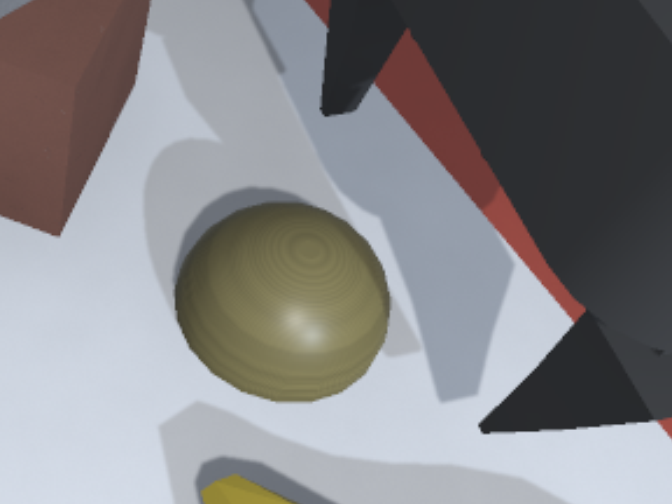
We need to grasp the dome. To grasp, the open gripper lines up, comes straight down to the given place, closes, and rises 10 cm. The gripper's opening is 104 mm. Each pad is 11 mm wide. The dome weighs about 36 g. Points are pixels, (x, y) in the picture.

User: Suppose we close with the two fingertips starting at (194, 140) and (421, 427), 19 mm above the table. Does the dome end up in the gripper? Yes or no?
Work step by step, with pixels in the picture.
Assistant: Way in: clear.
The fingers overlap it by 11 mm from their tips.
They meet a corner or a slope.
That's too steep for friction to hold.
Answer: No
